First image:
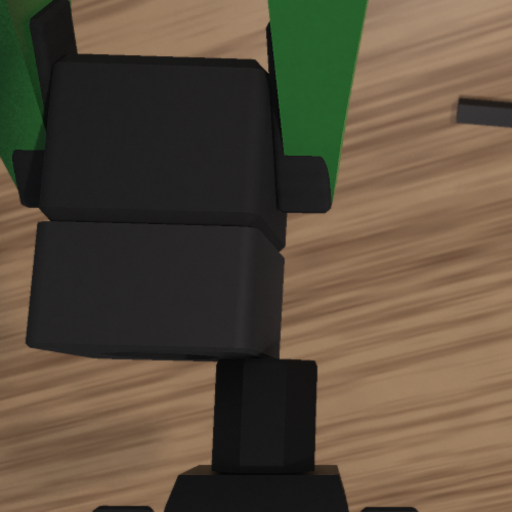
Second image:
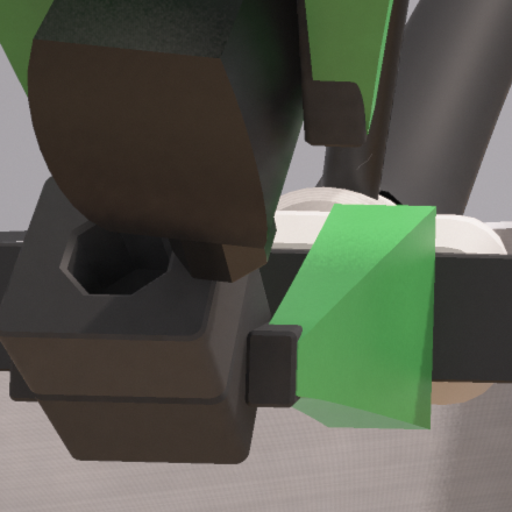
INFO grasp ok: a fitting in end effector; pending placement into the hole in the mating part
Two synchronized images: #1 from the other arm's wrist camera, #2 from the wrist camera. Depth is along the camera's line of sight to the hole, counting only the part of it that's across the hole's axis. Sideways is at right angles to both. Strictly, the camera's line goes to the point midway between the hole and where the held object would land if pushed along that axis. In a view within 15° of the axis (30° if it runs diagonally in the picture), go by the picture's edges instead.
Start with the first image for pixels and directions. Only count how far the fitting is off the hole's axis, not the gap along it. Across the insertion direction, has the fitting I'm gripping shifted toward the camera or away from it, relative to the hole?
It has shifted toward the camera.

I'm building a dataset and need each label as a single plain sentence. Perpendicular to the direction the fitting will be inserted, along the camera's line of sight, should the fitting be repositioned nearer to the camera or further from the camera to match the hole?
It should be repositioned further from the camera.

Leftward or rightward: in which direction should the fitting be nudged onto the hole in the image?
Leftward

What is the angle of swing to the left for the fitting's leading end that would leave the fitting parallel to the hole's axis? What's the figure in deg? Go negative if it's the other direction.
-1
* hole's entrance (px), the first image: [163, 356]
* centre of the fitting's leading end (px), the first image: [268, 360]
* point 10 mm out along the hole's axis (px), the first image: [156, 455]
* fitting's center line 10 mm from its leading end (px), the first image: [264, 461]
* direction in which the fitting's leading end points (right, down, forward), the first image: [0.01, -0.98, 0.17]
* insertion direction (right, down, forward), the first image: [0.02, -0.98, 0.18]
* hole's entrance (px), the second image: [120, 250]
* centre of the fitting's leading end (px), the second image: [226, 243]
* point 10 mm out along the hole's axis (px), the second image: [95, 189]
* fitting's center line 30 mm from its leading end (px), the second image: [169, 33]
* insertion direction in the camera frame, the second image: [-0.02, 0.63, 0.77]
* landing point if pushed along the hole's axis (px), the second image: [226, 245]
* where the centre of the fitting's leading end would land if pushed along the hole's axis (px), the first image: [268, 358]
